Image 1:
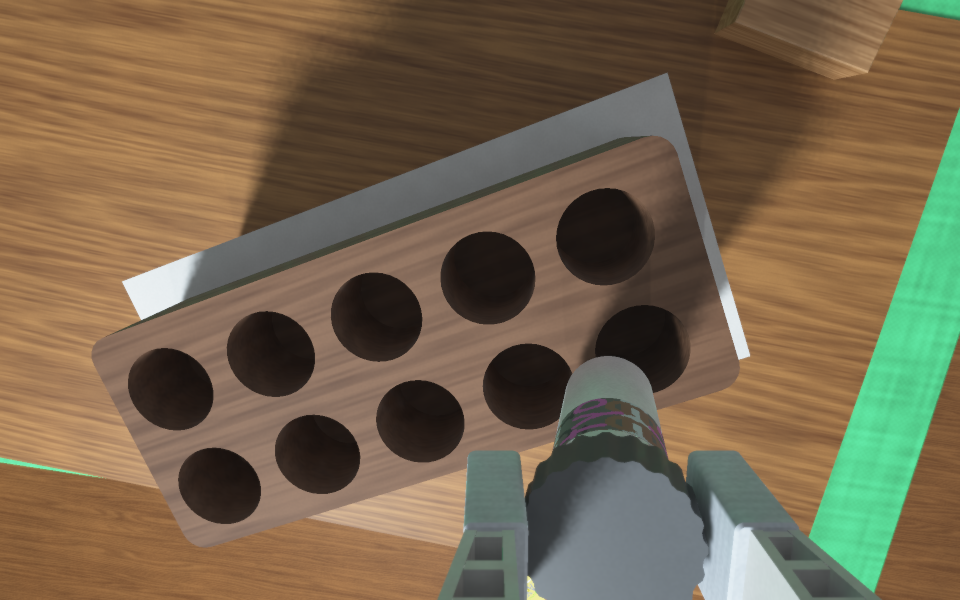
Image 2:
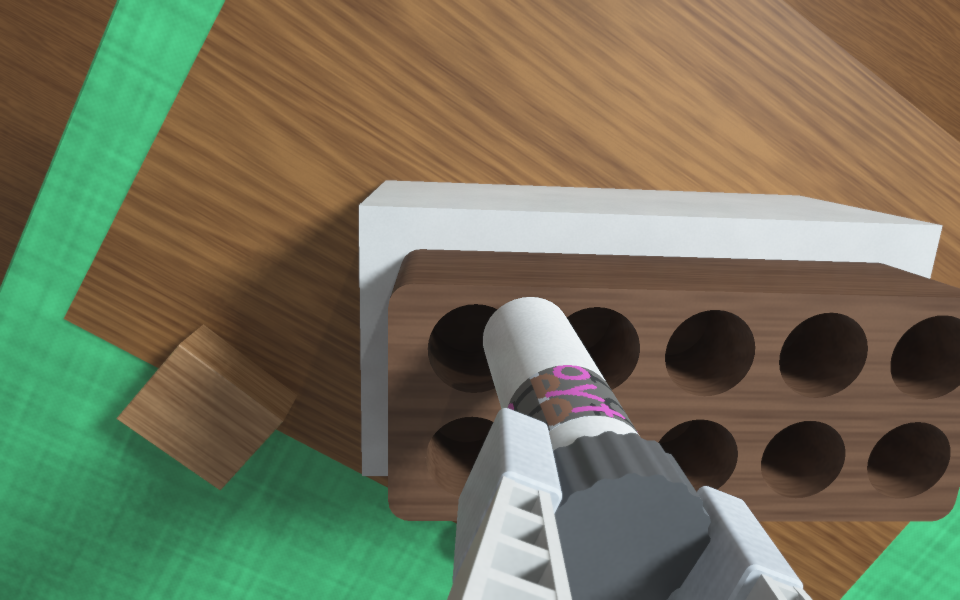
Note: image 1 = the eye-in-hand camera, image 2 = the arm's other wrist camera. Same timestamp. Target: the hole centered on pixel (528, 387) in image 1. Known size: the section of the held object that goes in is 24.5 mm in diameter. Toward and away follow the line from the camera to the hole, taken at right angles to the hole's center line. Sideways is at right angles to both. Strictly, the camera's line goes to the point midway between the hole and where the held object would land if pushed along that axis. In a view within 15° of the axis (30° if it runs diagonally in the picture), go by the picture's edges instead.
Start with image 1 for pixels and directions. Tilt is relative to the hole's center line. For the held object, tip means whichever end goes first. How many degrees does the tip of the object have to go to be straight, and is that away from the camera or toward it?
6°, toward the camera
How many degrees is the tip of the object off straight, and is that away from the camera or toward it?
6°, away from the camera
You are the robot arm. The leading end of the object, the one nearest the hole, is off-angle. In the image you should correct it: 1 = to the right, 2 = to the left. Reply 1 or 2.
2
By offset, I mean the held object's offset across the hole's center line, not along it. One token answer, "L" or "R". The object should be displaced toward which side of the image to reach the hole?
L
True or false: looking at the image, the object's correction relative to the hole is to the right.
False
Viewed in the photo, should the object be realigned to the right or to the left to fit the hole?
Left
